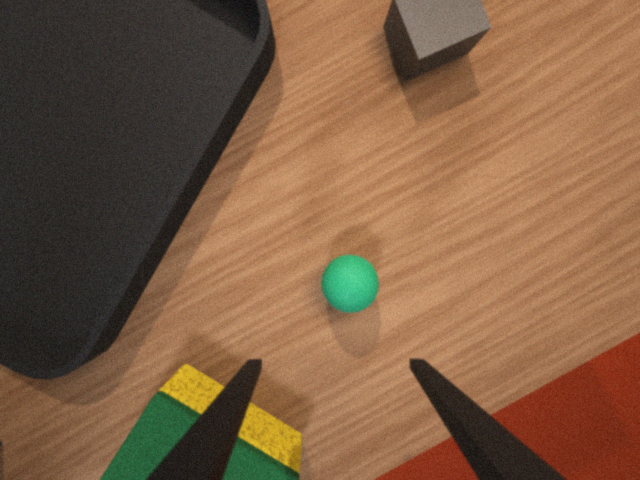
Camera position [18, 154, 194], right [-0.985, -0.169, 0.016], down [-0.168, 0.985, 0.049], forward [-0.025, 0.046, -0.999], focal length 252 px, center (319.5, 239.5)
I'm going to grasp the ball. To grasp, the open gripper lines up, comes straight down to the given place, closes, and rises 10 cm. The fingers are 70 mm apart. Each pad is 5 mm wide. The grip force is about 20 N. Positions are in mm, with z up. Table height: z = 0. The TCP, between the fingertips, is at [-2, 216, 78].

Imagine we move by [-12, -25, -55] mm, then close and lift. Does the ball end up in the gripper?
Yes.

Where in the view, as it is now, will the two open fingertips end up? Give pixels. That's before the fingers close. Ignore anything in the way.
[302, 287] and [403, 287]
